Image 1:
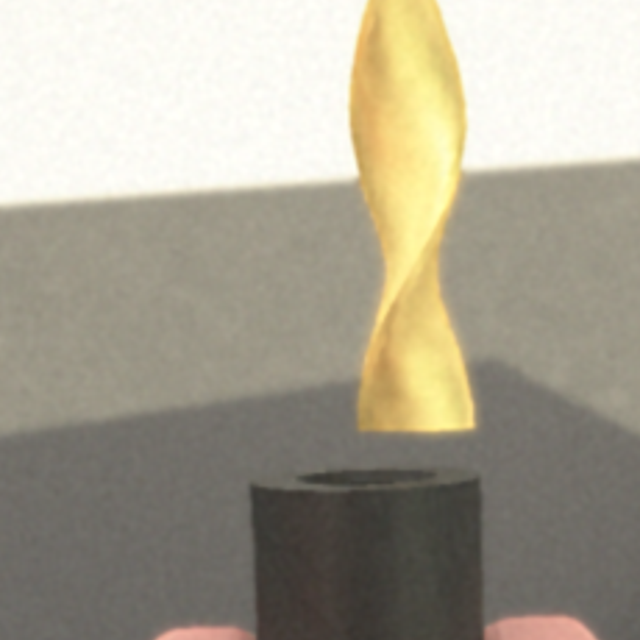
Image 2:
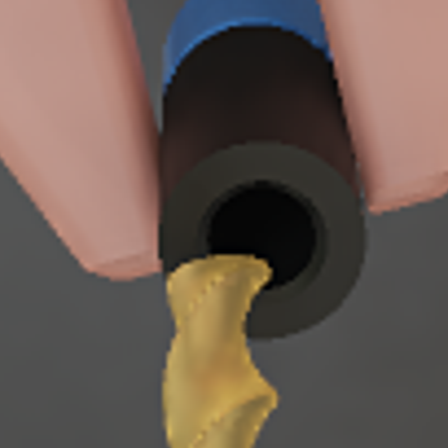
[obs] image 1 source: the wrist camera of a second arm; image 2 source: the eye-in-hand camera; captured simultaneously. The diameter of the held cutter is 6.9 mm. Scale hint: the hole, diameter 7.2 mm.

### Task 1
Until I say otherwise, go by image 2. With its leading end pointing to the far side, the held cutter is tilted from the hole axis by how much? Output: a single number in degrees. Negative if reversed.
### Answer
0
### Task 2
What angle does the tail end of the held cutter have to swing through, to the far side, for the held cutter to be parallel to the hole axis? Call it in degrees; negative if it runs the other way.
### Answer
0
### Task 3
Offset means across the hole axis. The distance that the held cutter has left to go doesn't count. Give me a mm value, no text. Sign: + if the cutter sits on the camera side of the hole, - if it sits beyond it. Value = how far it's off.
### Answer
-1.1
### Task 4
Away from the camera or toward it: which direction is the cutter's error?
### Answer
Away from the camera.
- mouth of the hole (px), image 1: [365, 476]
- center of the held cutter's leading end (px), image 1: [415, 429]
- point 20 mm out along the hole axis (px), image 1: [353, 124]
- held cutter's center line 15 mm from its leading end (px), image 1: [409, 166]
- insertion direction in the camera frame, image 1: [0.03, 0.98, 0.18]
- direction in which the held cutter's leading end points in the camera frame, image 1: [0.03, 0.98, 0.18]
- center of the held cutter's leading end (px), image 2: [218, 277]
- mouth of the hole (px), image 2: [262, 243]
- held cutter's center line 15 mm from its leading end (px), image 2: [220, 386]
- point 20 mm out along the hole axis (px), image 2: [269, 385]
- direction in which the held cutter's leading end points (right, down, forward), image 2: [-0.02, -0.62, 0.79]
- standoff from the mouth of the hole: 2.7 mm
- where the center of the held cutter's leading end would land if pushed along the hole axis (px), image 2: [218, 260]
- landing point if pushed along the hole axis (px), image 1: [416, 474]
